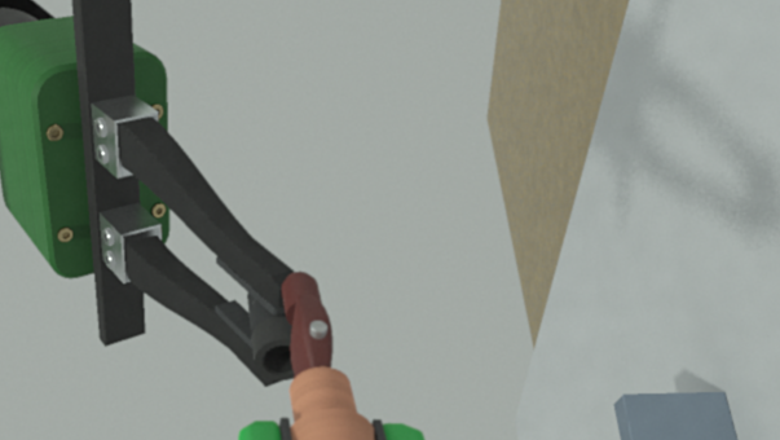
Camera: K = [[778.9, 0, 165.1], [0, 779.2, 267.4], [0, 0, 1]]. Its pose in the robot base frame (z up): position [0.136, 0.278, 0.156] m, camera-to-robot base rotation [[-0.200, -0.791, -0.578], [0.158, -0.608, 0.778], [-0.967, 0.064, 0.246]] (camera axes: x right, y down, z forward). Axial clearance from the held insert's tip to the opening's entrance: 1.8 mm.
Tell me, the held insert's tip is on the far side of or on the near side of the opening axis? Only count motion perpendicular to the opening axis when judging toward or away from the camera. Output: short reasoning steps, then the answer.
Leading end at [298, 281], opening at [282, 360]
Gap along the axis ≈ 1.8 mm
Pushed straight in, it lands at [297, 276]
Its miss has a component of 80.8 px to the near side
Scale that way ≈ 3.76 px/mm
Offset = 80.8 / 3.76 = 21.5 mm
So: near side
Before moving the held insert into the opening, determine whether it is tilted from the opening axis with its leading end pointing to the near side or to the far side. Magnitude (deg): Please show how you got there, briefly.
If it were straight, the held insert would be seen about 38° from end-on
It's seen about 40° from end-on
Its rear end leans 40 - 38 = 2° to the far side, so its leading end points to the near side
So: 2 degrees to the near side
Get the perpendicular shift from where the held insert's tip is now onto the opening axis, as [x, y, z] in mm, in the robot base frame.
[-21.6, -0.8, 5.3]
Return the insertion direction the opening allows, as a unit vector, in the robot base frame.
[0.00, 0.99, 0.14]
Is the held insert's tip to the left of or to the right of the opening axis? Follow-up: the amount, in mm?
5.8 mm right
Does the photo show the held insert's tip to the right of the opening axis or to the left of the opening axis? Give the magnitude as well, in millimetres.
5.8 mm right
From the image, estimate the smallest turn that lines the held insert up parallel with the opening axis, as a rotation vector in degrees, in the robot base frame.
[0, 0, 2]
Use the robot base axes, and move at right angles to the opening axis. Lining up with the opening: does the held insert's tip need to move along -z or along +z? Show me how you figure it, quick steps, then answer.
Move right ≈ -5.8 mm, along [0.02, 0.14, -0.99]
Move to the far side ≈ 21.5 mm, along [-1.00, 0.00, -0.02]
z: -5.8 × -0.99 + 21.5 × -0.02 = 5.3 mm
So: +z
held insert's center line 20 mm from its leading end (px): [313, 355]
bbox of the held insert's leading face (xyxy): [285, 271, 312, 292]
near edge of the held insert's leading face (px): [297, 271]
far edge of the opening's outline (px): [284, 373]
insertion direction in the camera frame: [0.02, -0.59, 0.81]
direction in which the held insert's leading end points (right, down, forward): [0.01, -0.61, 0.79]
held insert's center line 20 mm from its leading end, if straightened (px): [312, 352]
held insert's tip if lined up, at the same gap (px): [283, 366]
